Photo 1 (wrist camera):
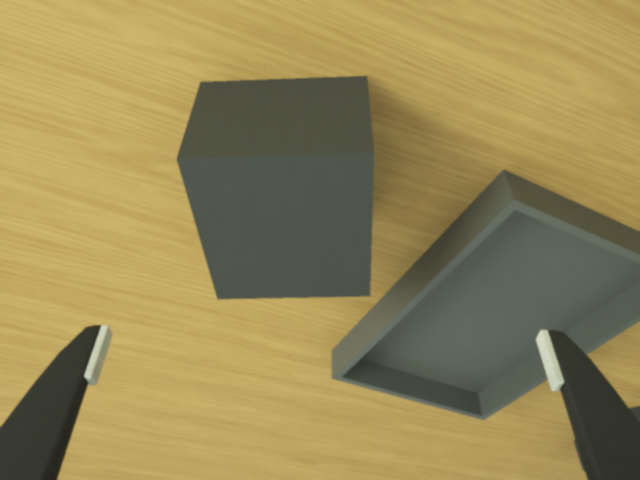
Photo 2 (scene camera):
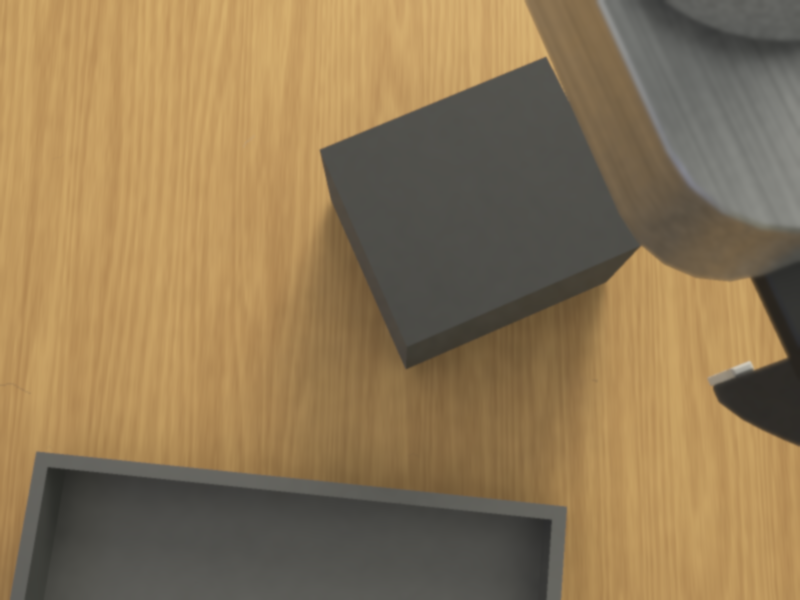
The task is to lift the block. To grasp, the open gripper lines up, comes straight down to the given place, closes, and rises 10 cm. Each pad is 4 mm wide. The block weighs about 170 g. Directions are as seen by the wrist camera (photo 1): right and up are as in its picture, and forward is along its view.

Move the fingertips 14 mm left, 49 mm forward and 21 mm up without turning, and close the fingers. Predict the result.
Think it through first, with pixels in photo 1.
Open fingertips: [124, 245] and [441, 248]
Their height above the table: 51 mm
Way in: clear.
Between the pads: nothing. They close 6 mm short of it.
Answer: The fingers miss it, and close on air.
